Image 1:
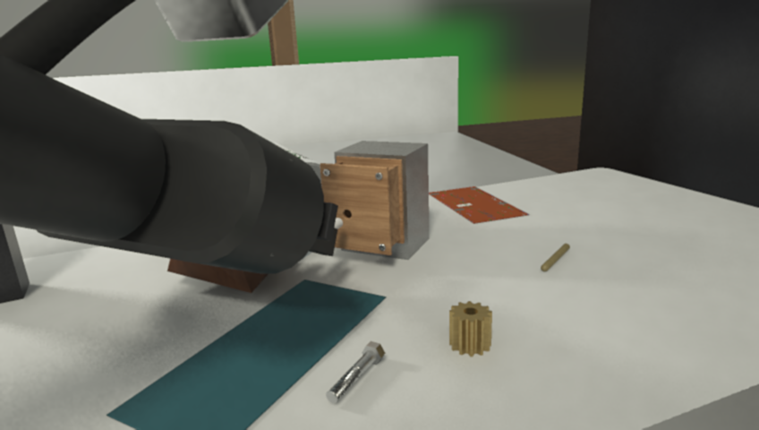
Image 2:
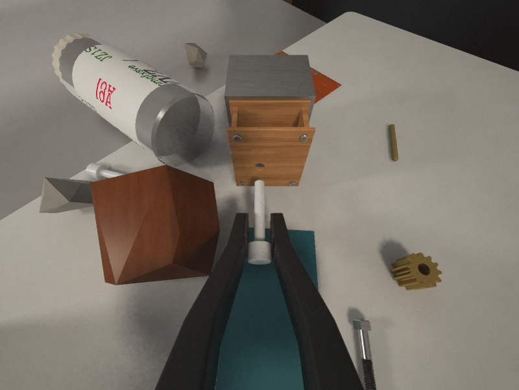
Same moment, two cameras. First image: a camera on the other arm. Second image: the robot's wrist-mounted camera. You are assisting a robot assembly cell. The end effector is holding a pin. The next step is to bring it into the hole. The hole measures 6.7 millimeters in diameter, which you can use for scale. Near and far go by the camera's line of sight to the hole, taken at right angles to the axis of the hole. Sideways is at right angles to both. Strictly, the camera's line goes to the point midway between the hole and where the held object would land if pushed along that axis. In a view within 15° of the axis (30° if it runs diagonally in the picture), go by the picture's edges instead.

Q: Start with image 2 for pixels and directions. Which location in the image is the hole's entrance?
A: (259, 166)
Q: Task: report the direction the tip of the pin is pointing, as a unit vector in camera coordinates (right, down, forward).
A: [0.00, -0.87, 0.50]
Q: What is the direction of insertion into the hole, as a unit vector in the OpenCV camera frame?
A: [0.00, -0.87, 0.49]
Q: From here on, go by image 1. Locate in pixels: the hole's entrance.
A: (347, 214)
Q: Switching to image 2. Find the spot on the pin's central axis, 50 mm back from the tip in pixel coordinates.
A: (259, 258)
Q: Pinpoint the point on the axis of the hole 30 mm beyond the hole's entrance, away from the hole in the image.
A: (259, 206)
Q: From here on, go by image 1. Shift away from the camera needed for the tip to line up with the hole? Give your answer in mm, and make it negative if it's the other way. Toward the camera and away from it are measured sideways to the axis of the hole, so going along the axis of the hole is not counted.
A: -1.1
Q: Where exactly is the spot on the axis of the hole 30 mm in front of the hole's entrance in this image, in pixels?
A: (324, 229)
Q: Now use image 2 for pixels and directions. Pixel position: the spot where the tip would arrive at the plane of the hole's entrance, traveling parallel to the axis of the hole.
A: (259, 168)
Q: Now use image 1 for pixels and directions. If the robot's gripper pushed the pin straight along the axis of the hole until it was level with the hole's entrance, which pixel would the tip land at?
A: (347, 217)
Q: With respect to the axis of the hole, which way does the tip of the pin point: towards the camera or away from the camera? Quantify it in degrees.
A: Can't tell exactly from this view: probably between 25° towards and 7° away. I'd look again from closer, or from another side.
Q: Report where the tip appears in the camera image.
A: (338, 222)
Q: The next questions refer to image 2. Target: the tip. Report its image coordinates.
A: (259, 182)
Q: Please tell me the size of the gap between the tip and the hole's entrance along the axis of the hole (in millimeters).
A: 11.4 mm
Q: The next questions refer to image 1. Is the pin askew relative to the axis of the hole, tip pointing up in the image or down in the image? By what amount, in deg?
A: Can't tell exactly from this view: probably between 26° up and 6° down. A closer look or another angle would help.
